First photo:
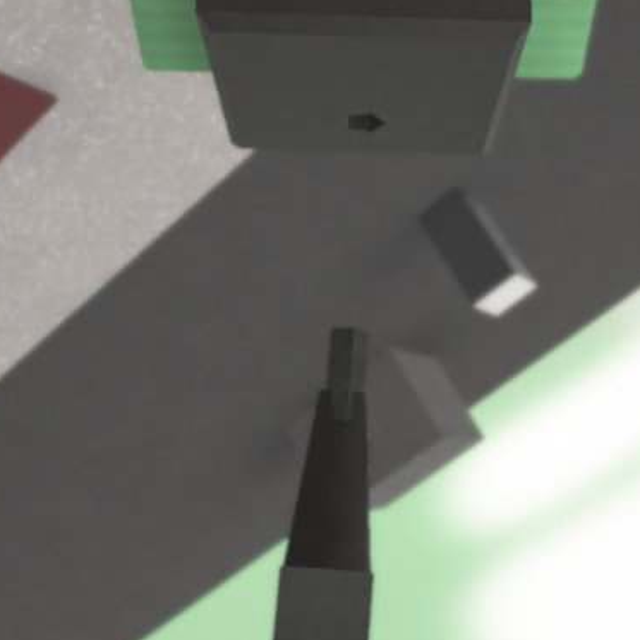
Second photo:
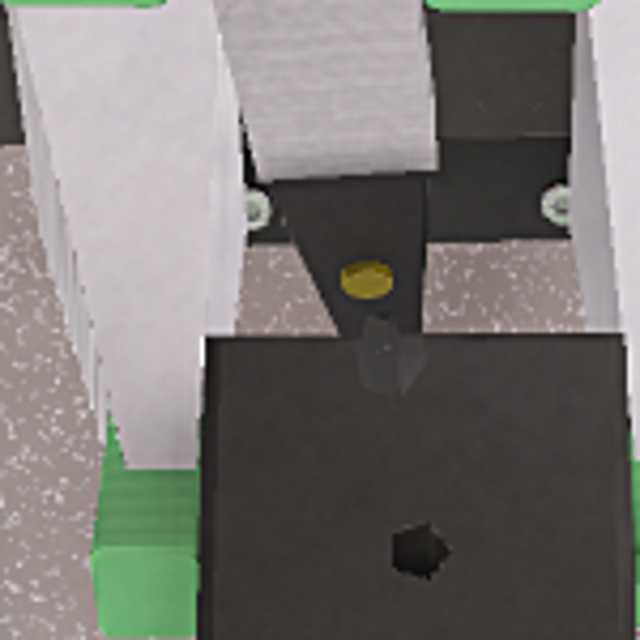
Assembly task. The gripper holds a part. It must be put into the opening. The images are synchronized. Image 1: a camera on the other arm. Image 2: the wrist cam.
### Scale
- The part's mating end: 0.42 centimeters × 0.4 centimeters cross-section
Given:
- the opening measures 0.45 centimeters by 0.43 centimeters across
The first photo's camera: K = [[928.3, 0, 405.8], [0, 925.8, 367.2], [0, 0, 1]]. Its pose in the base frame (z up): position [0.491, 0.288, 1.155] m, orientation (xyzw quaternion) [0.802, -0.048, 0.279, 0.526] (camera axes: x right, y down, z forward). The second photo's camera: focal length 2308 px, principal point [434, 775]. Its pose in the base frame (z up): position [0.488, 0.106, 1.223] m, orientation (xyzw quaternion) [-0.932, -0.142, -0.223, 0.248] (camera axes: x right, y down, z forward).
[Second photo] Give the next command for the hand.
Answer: Tilt the part's tail end 4.0° right, pivoting on its tip. Shift the part 1.4 mm right and 1.3 mm closer to the camera. Then slide it straight in.

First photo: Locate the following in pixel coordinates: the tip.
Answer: [348, 331]

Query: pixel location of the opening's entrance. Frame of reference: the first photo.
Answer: [363, 123]

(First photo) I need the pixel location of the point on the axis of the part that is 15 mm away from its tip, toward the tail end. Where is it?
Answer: [336, 472]

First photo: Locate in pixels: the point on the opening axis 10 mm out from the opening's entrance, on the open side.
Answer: [362, 205]

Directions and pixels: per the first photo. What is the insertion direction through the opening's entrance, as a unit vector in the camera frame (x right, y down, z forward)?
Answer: [0.00, -0.97, 0.23]

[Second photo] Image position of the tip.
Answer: [390, 369]

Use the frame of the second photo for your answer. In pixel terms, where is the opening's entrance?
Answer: [417, 550]

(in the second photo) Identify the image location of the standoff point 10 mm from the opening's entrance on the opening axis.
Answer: [416, 490]

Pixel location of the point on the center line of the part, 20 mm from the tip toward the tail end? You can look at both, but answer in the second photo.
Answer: [356, 192]

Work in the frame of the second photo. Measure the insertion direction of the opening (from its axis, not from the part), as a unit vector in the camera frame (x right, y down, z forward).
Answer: [0.00, 0.32, 0.95]

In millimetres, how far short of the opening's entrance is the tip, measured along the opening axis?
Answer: 24.9 mm

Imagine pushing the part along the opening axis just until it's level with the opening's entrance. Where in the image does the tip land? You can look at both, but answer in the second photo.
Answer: [398, 535]

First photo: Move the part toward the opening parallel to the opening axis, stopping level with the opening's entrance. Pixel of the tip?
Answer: [351, 117]

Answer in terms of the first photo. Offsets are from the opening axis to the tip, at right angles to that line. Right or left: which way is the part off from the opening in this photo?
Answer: It's off to the left.

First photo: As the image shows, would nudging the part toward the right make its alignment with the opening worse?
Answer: No

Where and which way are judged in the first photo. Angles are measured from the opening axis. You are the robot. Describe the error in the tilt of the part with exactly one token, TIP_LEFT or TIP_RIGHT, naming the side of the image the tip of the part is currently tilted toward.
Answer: TIP_RIGHT
